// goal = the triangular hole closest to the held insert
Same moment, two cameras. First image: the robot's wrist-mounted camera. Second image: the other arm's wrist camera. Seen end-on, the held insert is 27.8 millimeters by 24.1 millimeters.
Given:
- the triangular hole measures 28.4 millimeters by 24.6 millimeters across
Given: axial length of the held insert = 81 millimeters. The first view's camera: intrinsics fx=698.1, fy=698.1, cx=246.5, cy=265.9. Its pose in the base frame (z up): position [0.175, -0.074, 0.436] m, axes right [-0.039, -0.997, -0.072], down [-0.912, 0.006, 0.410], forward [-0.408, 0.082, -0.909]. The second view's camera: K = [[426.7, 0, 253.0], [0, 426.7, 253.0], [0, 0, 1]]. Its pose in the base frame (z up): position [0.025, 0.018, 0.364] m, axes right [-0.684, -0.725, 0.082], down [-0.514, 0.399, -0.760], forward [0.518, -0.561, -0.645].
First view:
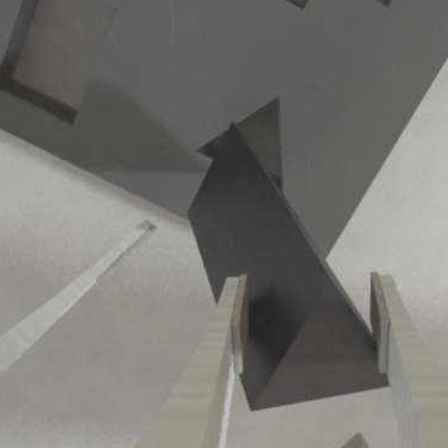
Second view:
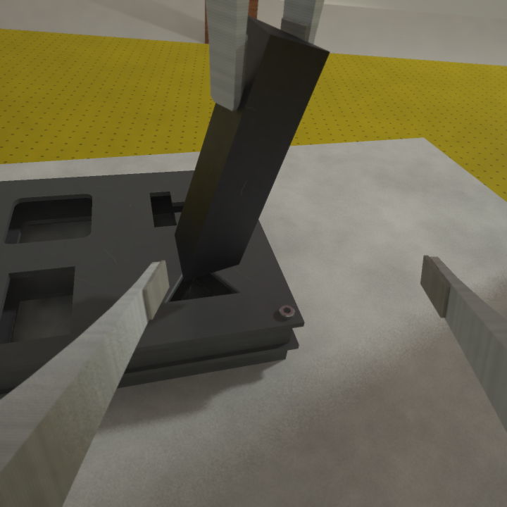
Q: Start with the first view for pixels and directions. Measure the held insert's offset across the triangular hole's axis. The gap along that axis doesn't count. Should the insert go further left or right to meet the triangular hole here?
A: right

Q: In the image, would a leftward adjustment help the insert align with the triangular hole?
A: No

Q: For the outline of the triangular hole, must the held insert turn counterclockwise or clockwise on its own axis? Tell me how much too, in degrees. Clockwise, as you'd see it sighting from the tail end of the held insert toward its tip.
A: Clockwise, 29 deg

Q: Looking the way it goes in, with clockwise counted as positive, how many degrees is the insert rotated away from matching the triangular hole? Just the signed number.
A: -29

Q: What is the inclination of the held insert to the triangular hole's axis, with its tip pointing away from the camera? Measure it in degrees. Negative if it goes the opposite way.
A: -1

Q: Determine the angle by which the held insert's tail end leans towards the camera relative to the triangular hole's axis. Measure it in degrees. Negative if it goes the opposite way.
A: -1

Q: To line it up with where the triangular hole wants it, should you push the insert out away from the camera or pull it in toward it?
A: Pull in

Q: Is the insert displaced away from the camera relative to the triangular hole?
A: Yes

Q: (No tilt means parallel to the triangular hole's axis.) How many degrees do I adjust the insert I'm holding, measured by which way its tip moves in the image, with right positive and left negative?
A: 17°

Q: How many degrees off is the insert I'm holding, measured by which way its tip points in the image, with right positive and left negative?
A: -17°
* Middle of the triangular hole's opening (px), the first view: (250, 149)
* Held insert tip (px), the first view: (236, 178)
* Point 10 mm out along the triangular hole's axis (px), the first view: (248, 158)
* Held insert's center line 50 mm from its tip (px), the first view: (283, 271)
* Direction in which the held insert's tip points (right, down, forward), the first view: [-0.21, -0.48, 0.85]
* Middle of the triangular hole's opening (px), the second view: (199, 282)
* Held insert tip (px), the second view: (199, 259)
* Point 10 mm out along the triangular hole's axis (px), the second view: (199, 263)
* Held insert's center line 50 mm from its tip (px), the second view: (244, 135)
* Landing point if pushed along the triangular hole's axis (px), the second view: (199, 290)
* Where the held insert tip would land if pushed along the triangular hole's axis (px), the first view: (240, 161)
